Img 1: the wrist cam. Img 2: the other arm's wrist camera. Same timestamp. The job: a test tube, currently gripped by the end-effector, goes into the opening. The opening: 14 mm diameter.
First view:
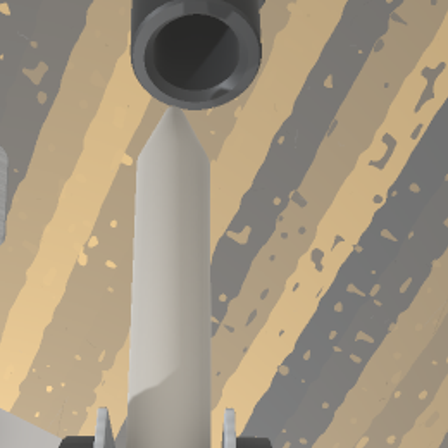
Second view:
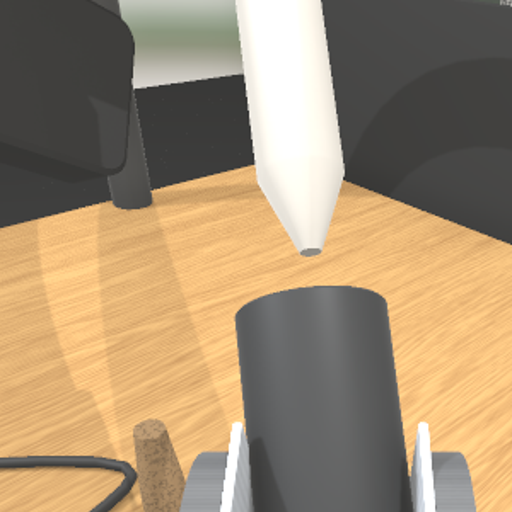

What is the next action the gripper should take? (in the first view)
Move the test tube 0.004 m to the right and 0.004 m nearer to the camera. Then guide it straight in.
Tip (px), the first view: (174, 113)
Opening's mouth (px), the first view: (196, 61)
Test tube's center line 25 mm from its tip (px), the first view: (172, 247)
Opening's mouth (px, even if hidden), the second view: (311, 310)
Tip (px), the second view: (310, 252)
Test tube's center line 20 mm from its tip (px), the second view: (292, 108)
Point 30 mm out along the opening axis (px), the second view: (288, 108)
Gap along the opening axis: 0.006 m
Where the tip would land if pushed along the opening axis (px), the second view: (316, 297)
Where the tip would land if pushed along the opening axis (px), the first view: (174, 83)
